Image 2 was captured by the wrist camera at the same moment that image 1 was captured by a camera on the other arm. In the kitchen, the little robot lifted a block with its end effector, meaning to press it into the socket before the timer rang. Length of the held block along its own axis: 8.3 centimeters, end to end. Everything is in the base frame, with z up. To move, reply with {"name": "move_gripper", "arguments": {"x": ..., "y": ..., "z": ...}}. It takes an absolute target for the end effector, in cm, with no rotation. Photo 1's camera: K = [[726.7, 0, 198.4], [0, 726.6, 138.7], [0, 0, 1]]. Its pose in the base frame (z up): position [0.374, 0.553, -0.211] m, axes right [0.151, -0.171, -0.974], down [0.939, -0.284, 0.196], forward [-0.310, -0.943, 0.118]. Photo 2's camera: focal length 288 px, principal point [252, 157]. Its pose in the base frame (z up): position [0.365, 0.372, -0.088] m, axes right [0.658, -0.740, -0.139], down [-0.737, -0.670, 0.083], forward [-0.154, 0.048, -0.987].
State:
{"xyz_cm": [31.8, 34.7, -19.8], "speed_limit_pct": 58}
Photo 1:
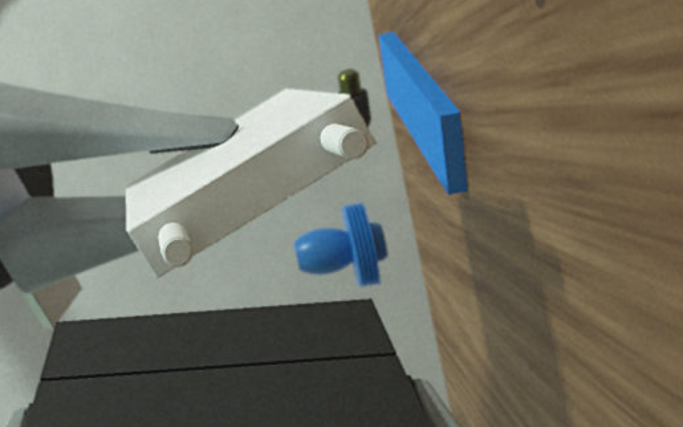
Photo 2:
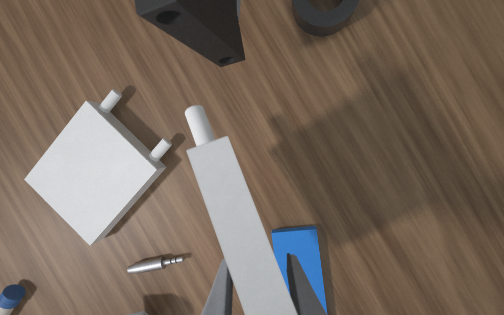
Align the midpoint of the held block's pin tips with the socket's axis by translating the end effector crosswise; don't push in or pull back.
{"name": "move_gripper", "arguments": {"x": 32.9, "y": 34.0, "z": -18.3}}
